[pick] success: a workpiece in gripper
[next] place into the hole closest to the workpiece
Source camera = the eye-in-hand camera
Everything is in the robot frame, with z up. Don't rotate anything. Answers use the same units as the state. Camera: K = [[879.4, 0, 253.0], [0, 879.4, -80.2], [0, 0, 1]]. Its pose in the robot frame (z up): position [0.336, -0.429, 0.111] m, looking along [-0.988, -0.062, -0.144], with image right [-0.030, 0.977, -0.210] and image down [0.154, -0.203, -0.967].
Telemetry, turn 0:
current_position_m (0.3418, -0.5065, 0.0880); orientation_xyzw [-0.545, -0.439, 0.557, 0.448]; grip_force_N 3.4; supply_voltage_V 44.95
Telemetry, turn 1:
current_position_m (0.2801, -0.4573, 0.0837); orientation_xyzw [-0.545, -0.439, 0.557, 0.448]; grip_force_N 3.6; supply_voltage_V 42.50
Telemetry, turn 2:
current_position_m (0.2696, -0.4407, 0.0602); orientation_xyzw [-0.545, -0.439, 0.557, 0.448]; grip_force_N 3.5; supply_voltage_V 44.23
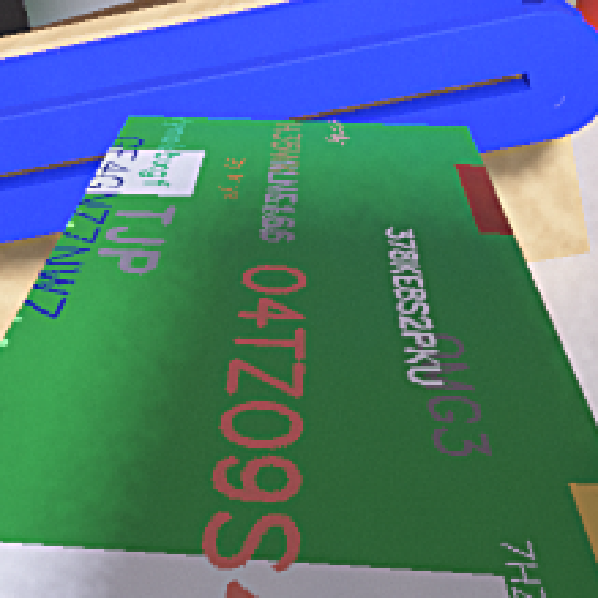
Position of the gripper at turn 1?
(0.2801, -0.4573, 0.0837)
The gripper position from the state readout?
(0.2696, -0.4407, 0.0602)
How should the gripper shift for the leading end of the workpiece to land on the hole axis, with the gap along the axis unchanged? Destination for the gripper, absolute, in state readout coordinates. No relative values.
(0.2696, -0.4306, 0.0584)
